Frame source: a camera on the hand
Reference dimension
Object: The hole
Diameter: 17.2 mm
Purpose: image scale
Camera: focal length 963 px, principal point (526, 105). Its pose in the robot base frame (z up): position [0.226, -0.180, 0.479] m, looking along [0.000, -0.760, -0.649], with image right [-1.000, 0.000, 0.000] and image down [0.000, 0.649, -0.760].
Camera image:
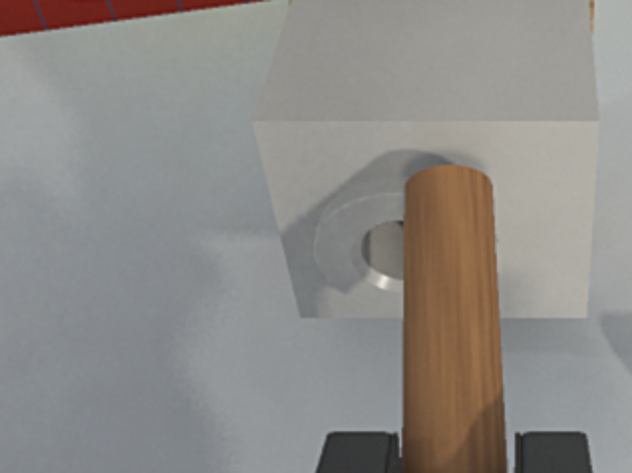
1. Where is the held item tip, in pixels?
(448, 188)

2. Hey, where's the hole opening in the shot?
(405, 258)

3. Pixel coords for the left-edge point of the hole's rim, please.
(359, 253)

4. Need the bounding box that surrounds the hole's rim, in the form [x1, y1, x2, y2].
[359, 227, 451, 287]

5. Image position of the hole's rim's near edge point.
(408, 227)

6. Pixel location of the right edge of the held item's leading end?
(492, 189)

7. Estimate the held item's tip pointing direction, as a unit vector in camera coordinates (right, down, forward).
[-0.07, -0.81, 0.58]

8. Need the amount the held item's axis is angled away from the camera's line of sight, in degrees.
59 deg

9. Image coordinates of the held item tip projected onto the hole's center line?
(404, 270)

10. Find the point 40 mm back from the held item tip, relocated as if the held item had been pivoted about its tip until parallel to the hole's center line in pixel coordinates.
(430, 396)

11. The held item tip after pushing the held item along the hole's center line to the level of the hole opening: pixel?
(449, 176)

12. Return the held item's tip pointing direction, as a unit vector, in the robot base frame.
[0.07, -0.97, 0.24]

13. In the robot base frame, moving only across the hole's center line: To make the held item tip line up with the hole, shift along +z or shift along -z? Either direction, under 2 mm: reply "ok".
-z

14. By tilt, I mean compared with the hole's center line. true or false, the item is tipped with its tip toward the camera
true

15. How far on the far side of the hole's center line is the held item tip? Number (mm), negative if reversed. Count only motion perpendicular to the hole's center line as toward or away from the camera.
-22.5

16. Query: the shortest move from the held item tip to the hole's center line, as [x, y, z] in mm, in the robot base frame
[9.3, 0.0, -21.4]
